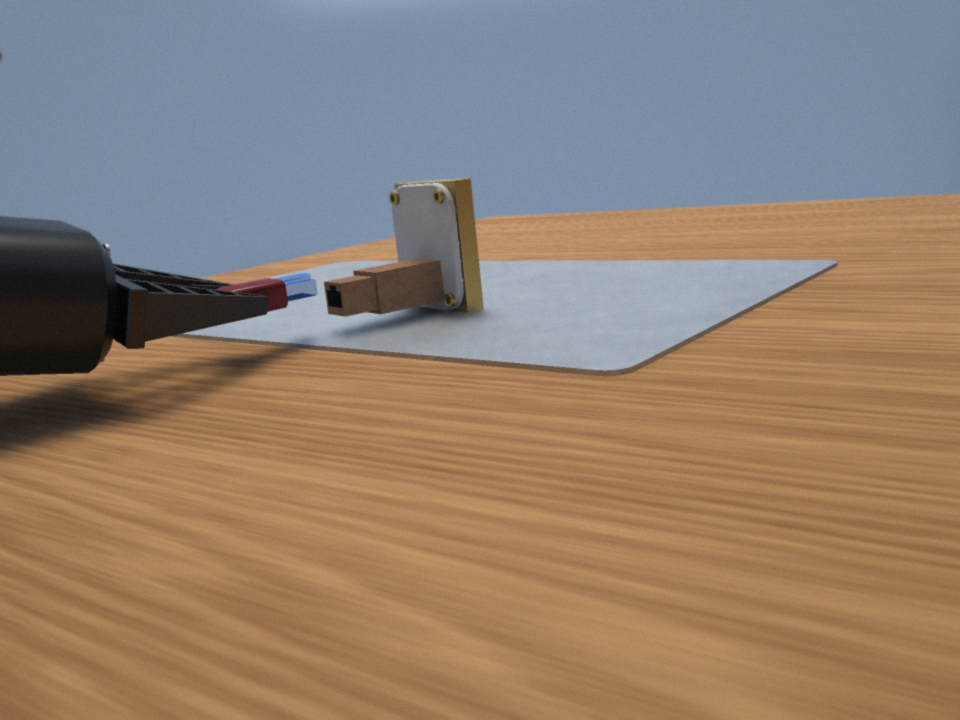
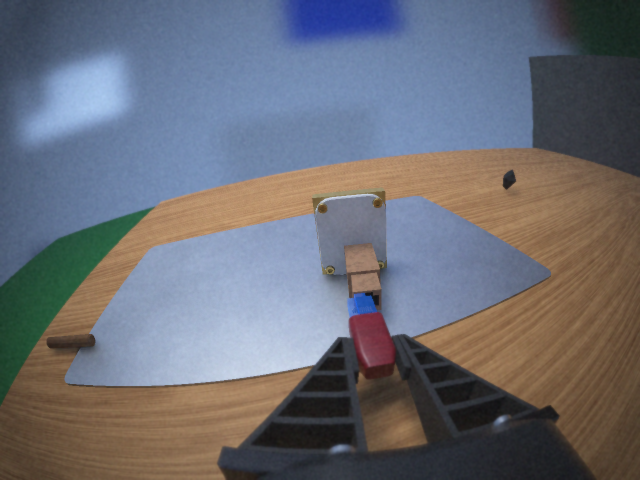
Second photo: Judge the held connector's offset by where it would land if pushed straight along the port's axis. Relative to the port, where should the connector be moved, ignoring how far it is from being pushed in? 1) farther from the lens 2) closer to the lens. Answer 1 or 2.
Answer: 1

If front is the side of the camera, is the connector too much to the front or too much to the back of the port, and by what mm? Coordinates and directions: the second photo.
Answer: Too much to the front, 7.1 mm.

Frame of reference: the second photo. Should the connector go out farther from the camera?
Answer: Yes

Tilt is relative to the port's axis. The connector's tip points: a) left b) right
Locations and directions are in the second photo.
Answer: a

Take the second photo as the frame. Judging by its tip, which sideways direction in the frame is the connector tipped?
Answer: Left

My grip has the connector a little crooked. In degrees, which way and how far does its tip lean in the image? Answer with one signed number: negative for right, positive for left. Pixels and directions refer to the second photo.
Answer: 5°

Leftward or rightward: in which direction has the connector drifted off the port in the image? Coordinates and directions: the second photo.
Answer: Leftward
